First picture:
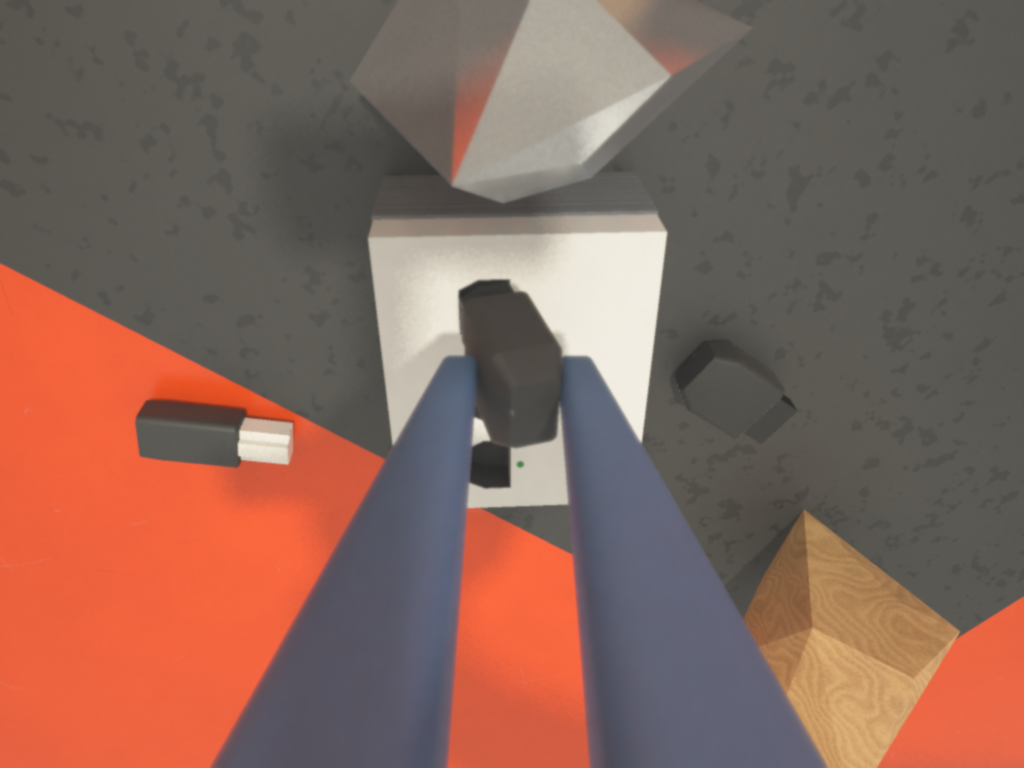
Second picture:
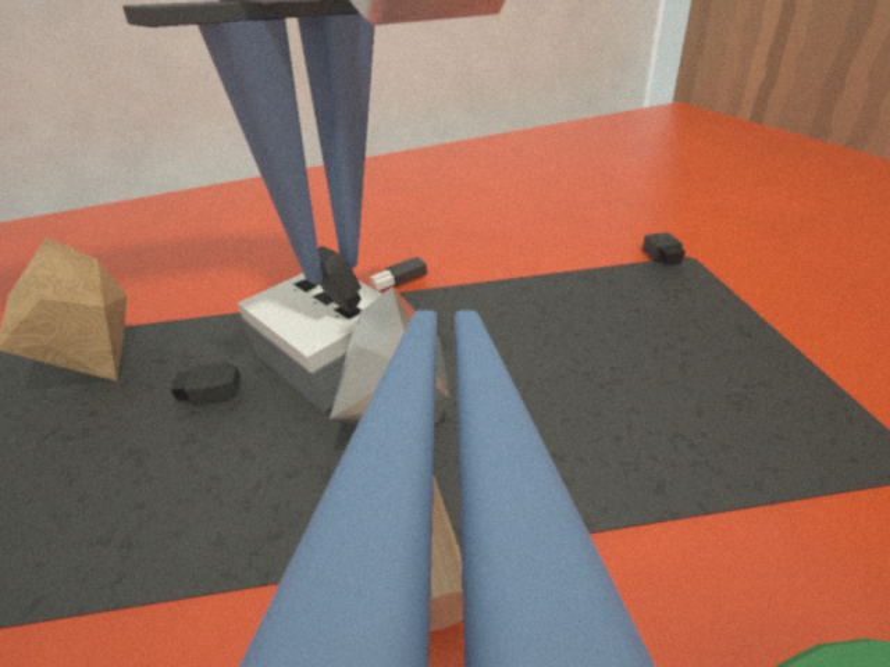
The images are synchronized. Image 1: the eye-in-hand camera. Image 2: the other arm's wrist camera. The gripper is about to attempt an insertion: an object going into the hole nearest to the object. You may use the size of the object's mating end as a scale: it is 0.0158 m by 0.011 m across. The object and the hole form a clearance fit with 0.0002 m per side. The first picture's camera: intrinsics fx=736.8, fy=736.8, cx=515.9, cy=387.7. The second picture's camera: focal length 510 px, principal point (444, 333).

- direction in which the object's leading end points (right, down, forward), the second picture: [0.29, 0.69, 0.66]
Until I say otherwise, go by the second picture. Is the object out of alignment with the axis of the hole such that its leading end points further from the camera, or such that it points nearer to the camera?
further
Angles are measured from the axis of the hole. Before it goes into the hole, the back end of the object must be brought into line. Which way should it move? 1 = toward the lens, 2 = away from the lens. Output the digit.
2
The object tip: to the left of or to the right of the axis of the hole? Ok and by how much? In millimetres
1.5 mm right
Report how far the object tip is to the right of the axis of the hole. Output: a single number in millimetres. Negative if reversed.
+1.5
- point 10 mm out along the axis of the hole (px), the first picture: (485, 333)
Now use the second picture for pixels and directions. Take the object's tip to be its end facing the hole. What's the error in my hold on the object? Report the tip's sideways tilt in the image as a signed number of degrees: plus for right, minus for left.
15°
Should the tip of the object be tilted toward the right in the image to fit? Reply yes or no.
no
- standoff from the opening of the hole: 7.2 mm
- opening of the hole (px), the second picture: (348, 310)
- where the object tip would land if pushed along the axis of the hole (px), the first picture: (484, 301)
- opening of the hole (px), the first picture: (484, 312)
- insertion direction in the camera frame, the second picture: [0.06, 0.80, 0.59]
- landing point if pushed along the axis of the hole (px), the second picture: (351, 312)
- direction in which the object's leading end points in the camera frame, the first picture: [-0.30, -0.60, 0.75]
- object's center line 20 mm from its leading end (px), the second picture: (334, 275)
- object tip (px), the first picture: (484, 315)
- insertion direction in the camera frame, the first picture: [-0.05, -0.56, 0.83]
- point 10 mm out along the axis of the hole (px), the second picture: (345, 296)
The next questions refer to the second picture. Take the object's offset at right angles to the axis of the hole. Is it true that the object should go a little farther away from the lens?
Yes
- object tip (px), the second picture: (349, 302)
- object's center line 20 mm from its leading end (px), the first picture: (510, 367)
